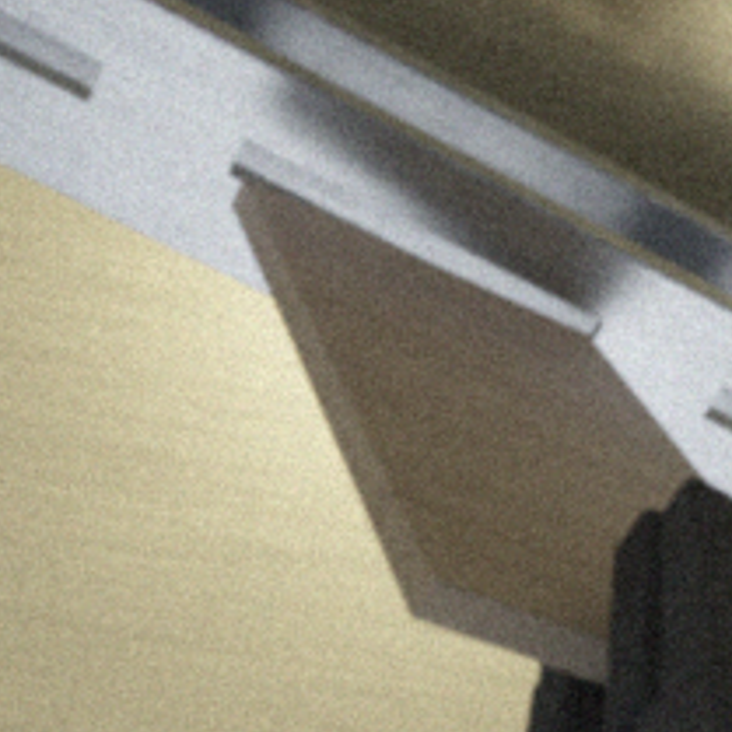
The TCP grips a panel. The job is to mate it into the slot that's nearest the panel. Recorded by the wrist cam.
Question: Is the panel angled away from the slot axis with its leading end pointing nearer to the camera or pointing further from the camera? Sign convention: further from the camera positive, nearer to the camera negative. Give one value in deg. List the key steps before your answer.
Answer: Leading end at [418, 271]
50 mm back along its center line: [525, 437]
If it were straight, that would be at [360, 485]
The difference has a component of 75.6 px nearer to the camera
At about 8.53 px/mm, that's 75.6 / 8.53 = 8.9 mm
Its back end leans asin(8.9 / 50) = 10° that way, so its leading end points further from the camera
Final answer: 10
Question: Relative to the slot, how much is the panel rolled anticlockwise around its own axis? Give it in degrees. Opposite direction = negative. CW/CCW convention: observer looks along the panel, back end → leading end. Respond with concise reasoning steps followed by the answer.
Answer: Across its leading end, its midline runs from [411, 284] to [425, 259]
Matched to the slot, that would run from [412, 284] to [424, 258]
So it's rolled about 2° clockwise
Final answer: -2
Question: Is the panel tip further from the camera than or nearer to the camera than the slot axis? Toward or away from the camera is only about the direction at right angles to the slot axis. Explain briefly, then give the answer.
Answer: Leading end at [418, 271], slot at [420, 250]
Gap along the axis ≈ 7.7 mm
Pushed straight in, it lands at [425, 245]
Its miss has a component of 6.2 px nearer to the camera
Scale that way ≈ 7.26 px/mm
Offset = 6.2 / 7.26 = 0.9 mm
Final answer: nearer
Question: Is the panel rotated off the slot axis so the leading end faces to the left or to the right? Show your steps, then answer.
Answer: Leading end at [418, 271]
50 mm back along its center line: [525, 437]
If it were straight, that would be at [360, 485]
The difference has a component of 145.6 px to the right
At about 10.08 px/mm, that's 145.6 / 10.08 = 14.4 mm
Its back end leans asin(14.4 / 50) = 17° that way, so its leading end points to the left
Final answer: left
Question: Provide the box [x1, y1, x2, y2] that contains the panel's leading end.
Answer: [230, 176, 588, 357]
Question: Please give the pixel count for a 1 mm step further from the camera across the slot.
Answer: 7.2
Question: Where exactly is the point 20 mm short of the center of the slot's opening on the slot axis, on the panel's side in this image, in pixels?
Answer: [400, 322]
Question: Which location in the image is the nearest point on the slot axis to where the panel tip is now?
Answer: [413, 277]
